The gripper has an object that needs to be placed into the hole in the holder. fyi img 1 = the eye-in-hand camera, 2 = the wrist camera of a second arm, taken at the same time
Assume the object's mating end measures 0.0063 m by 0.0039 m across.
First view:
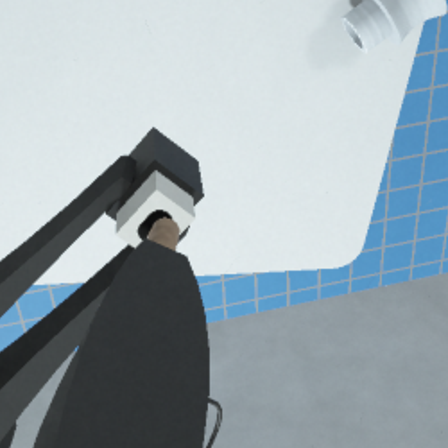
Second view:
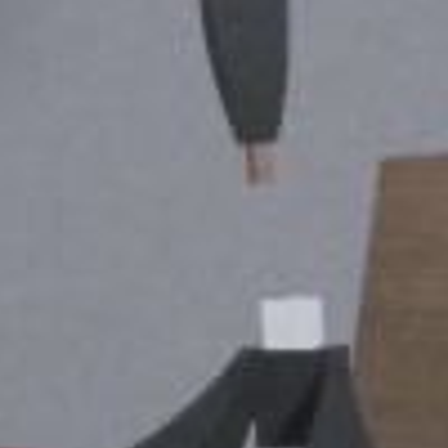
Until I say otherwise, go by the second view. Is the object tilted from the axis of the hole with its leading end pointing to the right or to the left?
Right

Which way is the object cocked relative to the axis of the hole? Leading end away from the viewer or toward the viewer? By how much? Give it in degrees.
10.1° away

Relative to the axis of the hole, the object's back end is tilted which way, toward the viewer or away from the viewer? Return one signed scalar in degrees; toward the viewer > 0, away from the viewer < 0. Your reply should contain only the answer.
+10.1

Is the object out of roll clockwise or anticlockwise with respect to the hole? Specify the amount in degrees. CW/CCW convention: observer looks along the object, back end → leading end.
16.1° anticlockwise

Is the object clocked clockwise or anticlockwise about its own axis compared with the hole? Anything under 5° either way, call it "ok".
Anticlockwise

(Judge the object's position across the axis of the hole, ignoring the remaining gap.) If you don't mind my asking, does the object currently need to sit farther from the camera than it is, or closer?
closer

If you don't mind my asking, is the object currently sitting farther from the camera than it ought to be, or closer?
farther
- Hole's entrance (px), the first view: (155, 226)
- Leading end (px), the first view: (163, 234)
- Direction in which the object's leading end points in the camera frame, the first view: [0.16, -0.56, 0.81]
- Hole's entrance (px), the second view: (293, 299)
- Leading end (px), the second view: (261, 183)
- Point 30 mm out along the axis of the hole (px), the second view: (289, 119)
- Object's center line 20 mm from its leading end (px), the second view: (249, 69)
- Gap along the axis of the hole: 20 mm
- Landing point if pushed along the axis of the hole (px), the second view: (264, 300)
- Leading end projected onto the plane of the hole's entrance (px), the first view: (160, 173)

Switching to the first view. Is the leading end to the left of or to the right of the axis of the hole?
Right

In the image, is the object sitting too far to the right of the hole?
Yes
